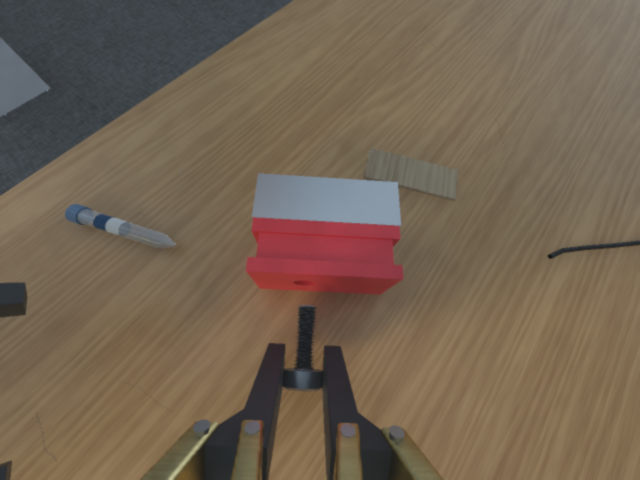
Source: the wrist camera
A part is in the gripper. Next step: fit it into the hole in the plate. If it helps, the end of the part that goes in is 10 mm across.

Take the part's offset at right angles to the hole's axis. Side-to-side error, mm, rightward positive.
2.4 mm
